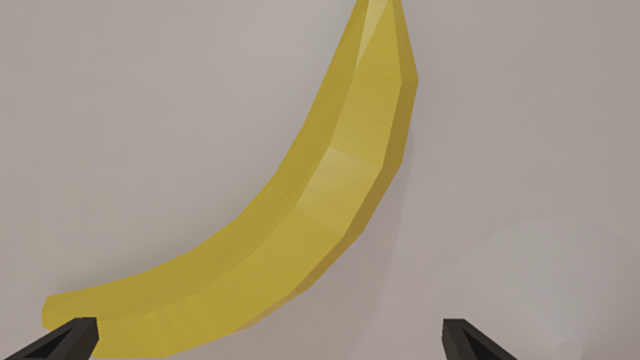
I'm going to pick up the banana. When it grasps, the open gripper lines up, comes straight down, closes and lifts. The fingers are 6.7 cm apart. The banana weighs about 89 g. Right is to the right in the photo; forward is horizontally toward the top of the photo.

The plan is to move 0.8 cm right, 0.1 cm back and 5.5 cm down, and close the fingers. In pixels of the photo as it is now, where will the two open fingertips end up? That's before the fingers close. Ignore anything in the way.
(197, 222) and (433, 223)

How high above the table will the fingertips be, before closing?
3.1 cm

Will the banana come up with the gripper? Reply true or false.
false

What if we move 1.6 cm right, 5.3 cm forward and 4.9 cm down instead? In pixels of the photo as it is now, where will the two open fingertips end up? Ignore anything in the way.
(207, 28) and (483, 28)
